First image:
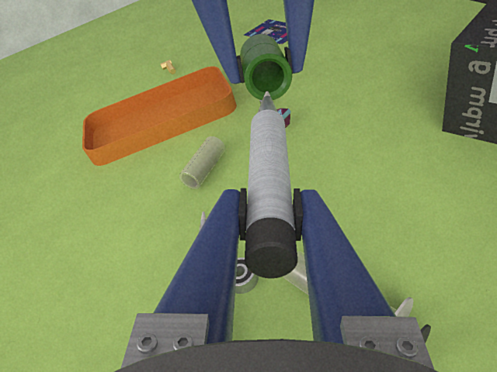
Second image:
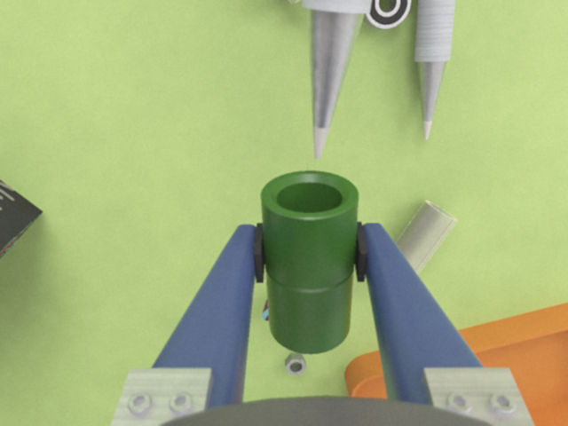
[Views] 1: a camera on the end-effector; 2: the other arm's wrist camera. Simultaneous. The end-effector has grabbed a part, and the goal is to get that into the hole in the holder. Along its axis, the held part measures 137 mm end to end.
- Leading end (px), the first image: x=267, y=92
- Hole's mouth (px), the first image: x=268, y=78
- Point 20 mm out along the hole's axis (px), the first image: x=272, y=88
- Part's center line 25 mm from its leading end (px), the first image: x=267, y=111
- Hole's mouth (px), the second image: x=309, y=191
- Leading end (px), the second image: x=317, y=158
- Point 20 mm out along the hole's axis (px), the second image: x=309, y=129
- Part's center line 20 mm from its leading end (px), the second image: x=325, y=92
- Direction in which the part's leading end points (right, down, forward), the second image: [-0.08, 0.87, 0.48]
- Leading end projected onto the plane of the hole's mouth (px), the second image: x=317, y=182
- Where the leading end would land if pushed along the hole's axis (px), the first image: x=265, y=88
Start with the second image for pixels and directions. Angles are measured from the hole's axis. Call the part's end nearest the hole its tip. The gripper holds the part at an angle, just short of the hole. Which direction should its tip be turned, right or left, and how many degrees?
Right, 6 degrees
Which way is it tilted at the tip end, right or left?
left
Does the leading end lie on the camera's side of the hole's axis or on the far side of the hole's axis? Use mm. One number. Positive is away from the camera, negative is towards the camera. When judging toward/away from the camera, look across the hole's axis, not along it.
6.1
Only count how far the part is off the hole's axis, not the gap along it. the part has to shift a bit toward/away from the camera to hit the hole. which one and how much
toward, 6.1 mm
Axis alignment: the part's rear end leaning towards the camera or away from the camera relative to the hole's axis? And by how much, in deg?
3° away
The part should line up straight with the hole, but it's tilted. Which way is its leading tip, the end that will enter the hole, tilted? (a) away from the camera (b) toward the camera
b
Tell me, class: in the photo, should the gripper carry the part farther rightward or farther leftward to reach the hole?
It should carry it farther leftward.
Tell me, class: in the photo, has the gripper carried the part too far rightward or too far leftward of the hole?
It has carried it too far rightward.
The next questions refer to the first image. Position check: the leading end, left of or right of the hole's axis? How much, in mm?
3.6 mm left
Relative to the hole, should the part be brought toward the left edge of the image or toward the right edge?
It should be brought toward the right edge.
